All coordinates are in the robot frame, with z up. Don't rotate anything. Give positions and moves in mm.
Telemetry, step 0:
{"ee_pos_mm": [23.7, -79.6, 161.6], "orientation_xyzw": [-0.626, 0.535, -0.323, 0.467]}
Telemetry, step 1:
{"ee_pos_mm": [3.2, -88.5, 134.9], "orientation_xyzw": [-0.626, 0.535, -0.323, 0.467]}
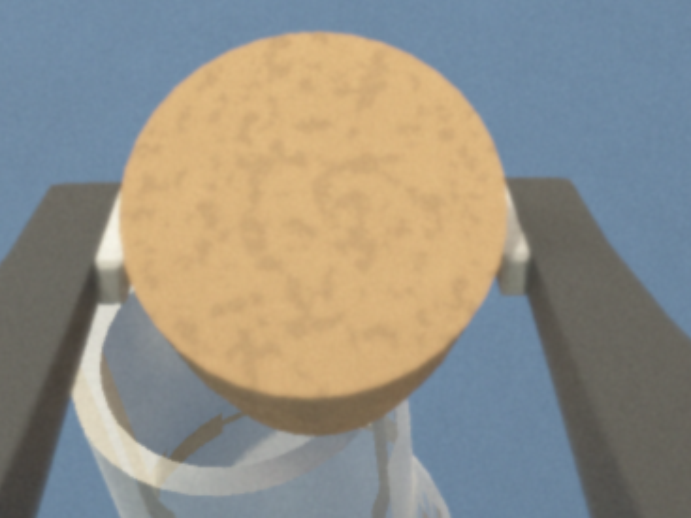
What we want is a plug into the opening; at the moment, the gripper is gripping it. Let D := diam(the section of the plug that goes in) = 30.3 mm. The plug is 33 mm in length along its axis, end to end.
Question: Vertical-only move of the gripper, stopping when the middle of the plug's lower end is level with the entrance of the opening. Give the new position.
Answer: [3.2, -88.5, 129.0]
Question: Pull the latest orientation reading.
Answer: [-0.626, 0.535, -0.323, 0.467]
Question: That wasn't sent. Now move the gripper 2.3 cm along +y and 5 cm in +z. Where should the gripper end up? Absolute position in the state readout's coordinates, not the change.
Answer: [3.2, -65.5, 184.9]
